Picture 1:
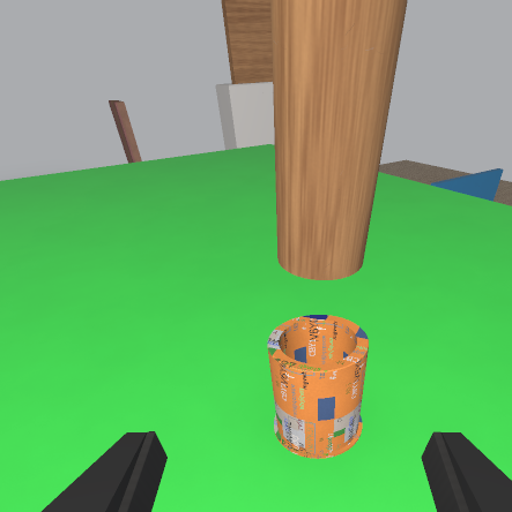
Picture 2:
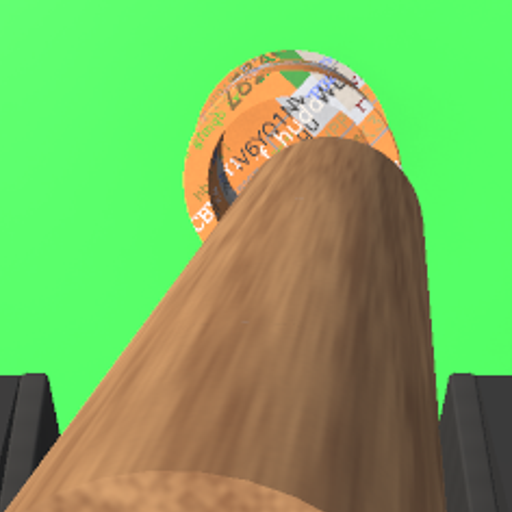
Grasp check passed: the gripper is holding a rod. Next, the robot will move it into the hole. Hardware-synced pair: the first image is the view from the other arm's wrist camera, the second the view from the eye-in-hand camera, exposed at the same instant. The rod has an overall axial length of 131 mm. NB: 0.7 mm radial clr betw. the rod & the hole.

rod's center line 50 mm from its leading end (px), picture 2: [304, 316]
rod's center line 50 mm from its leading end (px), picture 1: [334, 61]
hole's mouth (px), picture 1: [317, 340]
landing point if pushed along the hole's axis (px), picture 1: [319, 330]
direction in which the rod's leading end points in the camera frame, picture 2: [0.11, -0.29, 0.95]
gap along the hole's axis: 30.3 mm
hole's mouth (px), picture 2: [292, 182]
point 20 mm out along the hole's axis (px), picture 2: [293, 199]

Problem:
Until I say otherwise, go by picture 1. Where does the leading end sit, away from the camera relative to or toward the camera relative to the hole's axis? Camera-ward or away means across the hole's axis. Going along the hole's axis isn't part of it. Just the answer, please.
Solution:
away

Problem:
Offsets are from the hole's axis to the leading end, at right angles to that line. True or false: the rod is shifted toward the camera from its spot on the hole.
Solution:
False

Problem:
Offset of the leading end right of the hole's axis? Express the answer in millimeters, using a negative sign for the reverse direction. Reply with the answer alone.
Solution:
+0.9

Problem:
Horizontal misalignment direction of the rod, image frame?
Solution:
right

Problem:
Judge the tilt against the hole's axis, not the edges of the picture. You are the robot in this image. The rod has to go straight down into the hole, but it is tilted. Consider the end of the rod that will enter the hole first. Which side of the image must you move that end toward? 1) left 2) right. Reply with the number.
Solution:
2

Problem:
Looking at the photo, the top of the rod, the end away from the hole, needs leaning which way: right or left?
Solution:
left
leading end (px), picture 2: [329, 230]
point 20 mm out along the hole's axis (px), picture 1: [317, 294]

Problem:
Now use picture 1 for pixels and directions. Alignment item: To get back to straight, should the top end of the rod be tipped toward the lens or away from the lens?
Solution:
The top end should be tipped 4° away from the lens.

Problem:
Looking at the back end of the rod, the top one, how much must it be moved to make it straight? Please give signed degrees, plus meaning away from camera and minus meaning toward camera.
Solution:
+4°
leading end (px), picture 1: [320, 258]
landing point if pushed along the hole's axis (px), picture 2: [323, 200]

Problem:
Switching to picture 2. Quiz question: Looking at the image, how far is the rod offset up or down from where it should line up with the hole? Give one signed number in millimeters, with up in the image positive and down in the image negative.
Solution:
-3.5 mm
